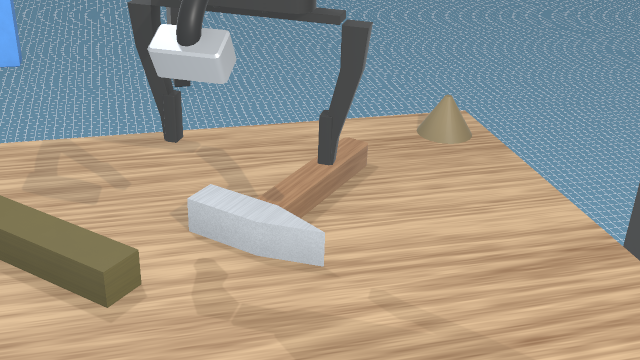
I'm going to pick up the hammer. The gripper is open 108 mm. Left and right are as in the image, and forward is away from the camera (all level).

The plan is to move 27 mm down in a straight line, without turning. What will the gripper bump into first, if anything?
Nothing
